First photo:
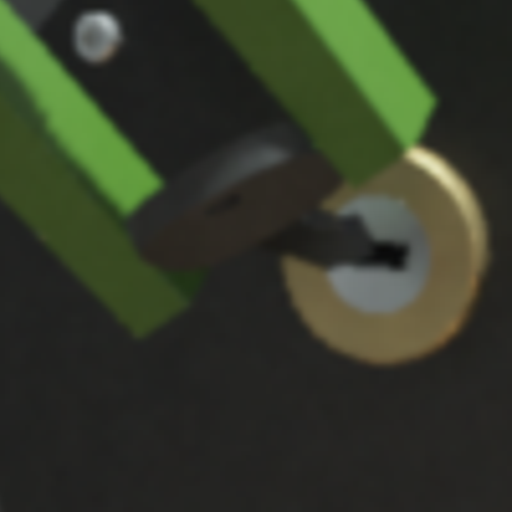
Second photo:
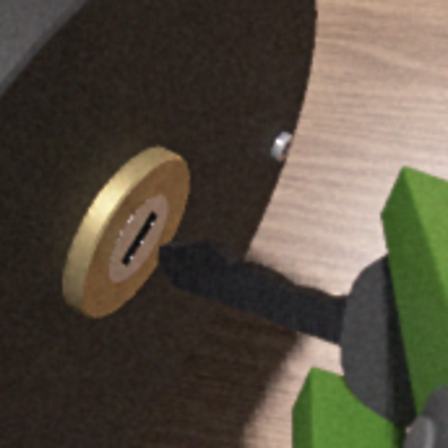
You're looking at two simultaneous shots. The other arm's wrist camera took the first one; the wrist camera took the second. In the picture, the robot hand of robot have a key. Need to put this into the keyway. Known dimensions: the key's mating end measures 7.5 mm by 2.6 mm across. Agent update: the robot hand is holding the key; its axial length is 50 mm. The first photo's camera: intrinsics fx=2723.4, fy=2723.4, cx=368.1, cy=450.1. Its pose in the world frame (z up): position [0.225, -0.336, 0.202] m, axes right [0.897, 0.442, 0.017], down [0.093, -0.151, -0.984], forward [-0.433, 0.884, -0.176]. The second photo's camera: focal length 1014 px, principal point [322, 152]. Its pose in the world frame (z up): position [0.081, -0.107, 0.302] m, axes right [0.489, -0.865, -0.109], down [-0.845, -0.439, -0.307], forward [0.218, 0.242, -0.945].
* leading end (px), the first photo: [359, 248]
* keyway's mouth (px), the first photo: [376, 254]
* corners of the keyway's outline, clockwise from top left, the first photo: [345, 238], [408, 242], [408, 271], [344, 266]
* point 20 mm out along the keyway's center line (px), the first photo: [294, 271]
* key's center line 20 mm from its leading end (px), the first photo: [301, 224]
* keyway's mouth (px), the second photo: [139, 238]
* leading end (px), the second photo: [163, 251]
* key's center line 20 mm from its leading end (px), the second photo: [292, 296]
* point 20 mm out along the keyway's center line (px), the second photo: [263, 307]
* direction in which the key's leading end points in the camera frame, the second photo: [-0.88, -0.25, 0.41]
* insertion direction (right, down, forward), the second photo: [-0.87, -0.44, 0.24]
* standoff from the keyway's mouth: 4.4 mm
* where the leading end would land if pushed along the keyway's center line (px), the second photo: [136, 236]
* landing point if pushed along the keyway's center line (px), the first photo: [376, 244]
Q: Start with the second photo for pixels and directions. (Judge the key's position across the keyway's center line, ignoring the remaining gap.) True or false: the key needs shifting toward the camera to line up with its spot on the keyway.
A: False
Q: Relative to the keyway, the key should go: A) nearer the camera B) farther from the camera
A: B
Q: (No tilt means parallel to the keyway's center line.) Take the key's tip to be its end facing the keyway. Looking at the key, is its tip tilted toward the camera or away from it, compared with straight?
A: away
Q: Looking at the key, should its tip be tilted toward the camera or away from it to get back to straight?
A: toward
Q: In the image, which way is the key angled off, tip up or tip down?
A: Tip down
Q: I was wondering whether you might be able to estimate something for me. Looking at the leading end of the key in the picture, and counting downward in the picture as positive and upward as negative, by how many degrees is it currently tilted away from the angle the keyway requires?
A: +8°
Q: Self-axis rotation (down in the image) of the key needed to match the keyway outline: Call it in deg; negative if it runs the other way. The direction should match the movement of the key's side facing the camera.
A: -34
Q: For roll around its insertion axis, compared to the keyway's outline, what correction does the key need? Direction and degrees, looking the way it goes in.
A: Clockwise 34°
